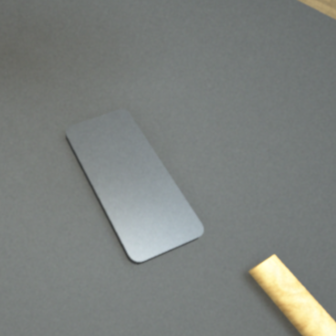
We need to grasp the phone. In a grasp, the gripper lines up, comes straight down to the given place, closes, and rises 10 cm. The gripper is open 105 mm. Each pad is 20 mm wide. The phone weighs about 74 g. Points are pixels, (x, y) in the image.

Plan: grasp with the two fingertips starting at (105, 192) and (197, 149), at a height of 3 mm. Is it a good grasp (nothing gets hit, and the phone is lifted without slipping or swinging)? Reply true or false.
false
